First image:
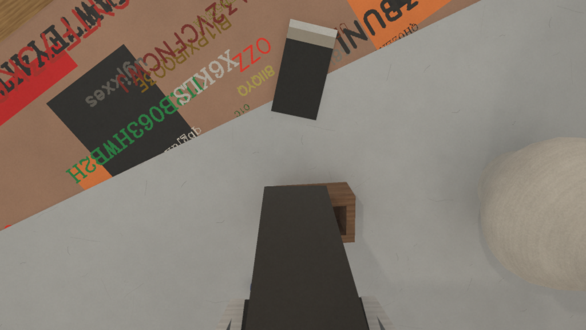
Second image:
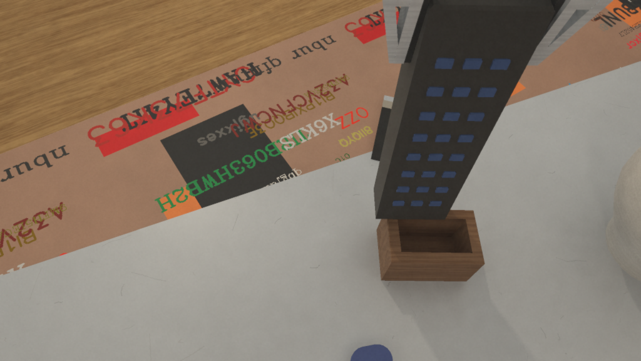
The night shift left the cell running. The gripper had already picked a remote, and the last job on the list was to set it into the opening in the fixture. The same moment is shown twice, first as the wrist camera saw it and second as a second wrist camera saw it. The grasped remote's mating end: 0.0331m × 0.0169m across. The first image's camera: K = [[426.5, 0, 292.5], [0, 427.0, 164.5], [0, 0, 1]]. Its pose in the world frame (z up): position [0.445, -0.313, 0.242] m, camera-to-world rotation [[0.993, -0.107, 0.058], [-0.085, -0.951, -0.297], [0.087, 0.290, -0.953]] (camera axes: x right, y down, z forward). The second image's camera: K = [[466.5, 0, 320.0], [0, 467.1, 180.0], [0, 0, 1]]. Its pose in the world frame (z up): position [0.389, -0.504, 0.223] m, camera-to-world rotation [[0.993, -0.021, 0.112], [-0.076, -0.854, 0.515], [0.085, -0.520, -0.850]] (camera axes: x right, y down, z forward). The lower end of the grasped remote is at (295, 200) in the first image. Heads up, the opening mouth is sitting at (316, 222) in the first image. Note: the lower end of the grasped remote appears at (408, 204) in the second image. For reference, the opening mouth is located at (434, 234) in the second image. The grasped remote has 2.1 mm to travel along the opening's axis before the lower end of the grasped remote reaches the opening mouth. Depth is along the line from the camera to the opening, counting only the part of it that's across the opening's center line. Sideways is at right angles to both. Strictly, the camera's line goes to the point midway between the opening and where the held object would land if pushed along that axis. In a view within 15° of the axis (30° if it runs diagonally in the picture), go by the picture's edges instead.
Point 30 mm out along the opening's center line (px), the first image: (324, 247)
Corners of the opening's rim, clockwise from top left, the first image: (285, 209), (346, 205), (346, 235), (286, 238)
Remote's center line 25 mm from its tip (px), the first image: (296, 218)
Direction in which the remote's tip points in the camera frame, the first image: [-0.02, -0.28, 0.96]
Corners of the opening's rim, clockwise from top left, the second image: (397, 217), (465, 218), (472, 253), (401, 251)
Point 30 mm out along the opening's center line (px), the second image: (455, 205)
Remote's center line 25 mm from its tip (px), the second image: (418, 177)
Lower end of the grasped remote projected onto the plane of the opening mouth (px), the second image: (407, 206)
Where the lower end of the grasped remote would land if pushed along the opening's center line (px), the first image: (295, 198)
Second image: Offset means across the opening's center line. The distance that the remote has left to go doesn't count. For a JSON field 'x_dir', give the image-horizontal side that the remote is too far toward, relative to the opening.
left
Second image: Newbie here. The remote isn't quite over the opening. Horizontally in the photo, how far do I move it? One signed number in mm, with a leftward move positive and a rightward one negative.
-18 mm
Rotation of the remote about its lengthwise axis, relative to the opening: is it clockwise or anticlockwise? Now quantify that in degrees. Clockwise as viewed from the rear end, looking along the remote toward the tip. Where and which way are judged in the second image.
Clockwise, 1°
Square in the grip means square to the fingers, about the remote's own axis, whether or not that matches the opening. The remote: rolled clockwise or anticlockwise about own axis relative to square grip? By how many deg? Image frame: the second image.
0°
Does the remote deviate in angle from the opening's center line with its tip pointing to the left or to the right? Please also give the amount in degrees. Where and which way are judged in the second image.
Right, 4°
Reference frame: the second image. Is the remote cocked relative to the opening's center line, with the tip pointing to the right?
Yes
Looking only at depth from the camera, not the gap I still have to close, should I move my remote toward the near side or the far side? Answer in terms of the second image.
Toward the near side.
